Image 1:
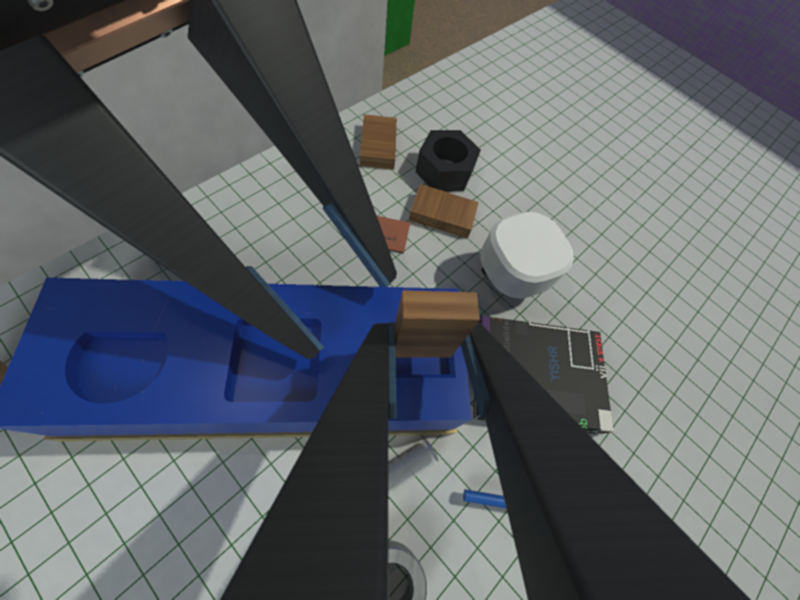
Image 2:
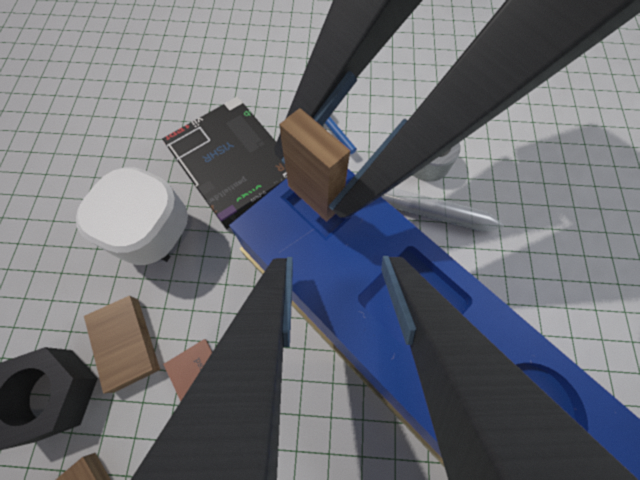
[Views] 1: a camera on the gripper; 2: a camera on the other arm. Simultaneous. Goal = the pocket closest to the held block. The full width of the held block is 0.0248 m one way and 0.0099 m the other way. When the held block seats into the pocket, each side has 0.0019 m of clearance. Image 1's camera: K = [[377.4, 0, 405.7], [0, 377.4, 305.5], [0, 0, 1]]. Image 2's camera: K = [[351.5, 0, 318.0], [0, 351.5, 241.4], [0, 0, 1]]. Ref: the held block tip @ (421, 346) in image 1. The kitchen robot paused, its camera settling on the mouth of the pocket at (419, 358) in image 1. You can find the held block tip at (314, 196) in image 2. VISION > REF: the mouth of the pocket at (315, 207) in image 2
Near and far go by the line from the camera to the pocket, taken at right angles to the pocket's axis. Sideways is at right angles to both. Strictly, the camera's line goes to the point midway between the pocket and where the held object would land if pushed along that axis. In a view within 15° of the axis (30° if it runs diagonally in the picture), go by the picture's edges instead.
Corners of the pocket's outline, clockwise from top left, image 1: (387, 344), (448, 344), (451, 373), (388, 373)
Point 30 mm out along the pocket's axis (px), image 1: (430, 335)
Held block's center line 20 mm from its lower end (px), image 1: (429, 329)
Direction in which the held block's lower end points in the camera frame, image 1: [-0.12, 0.41, 0.90]
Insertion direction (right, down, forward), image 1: [-0.11, 0.42, 0.90]
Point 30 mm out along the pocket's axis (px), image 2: (314, 173)
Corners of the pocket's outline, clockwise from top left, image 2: (285, 197), (305, 180), (346, 217), (326, 235)
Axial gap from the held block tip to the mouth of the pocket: 14 mm
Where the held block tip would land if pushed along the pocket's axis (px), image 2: (315, 210)
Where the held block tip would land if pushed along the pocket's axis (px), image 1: (416, 355)
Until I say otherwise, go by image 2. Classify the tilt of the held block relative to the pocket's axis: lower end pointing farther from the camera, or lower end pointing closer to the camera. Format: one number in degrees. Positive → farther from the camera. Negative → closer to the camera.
0
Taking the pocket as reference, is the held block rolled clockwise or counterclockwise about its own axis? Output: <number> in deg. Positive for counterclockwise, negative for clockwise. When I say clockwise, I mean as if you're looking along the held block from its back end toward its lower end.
0
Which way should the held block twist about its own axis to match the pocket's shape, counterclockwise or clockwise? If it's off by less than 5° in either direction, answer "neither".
neither
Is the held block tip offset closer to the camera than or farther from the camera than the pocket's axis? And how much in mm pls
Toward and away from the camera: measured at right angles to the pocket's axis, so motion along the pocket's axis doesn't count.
2 mm closer
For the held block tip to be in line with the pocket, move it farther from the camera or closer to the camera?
Farther
